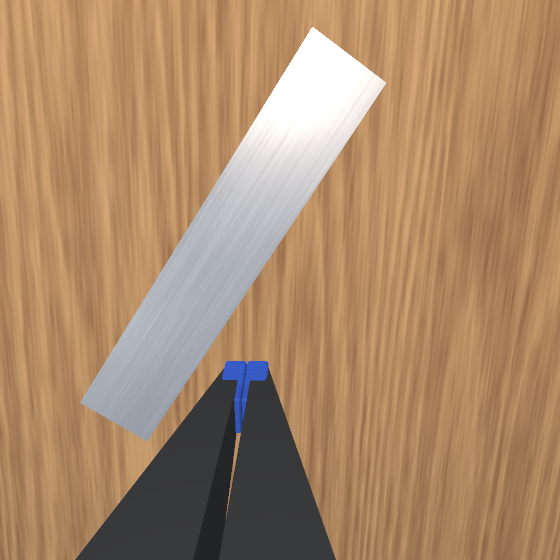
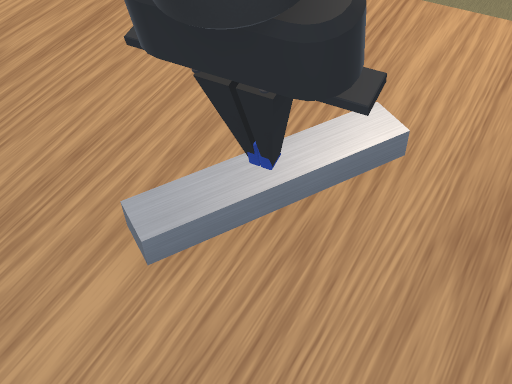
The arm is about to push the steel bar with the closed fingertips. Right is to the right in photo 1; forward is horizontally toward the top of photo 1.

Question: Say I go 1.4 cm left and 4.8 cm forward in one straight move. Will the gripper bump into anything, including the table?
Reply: No.
